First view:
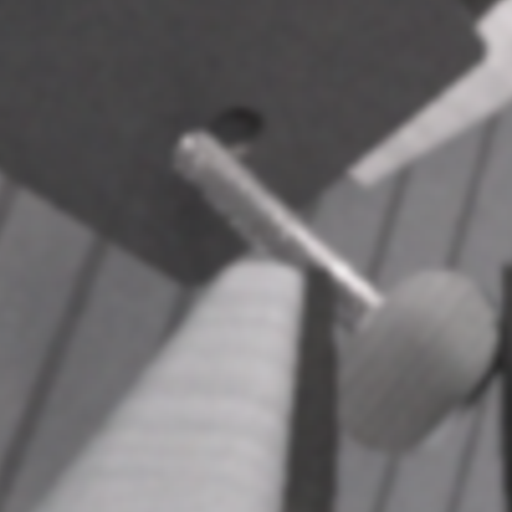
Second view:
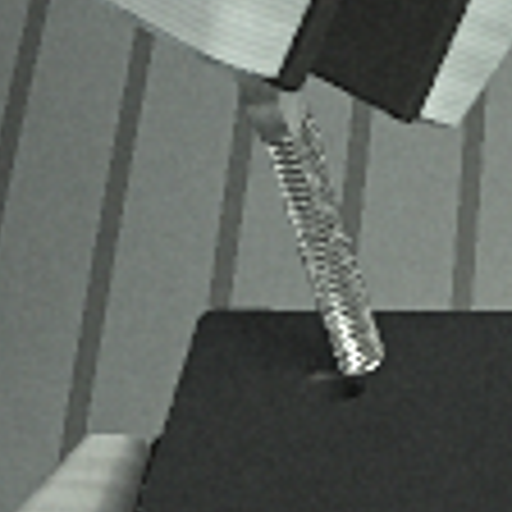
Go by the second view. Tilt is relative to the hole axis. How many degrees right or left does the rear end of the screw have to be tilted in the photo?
13.4° right.
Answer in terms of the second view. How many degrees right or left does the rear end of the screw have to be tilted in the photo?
13.4° right.
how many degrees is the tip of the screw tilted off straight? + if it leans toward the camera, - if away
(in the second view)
-15.7°
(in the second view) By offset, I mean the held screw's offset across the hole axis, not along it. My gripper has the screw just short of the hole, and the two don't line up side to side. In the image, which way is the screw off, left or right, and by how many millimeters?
Right, 2.3 mm
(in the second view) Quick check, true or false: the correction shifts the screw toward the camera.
True
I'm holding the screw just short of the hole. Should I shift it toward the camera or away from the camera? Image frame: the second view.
I should shift it toward the camera.
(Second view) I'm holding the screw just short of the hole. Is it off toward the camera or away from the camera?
It's off away from the camera.
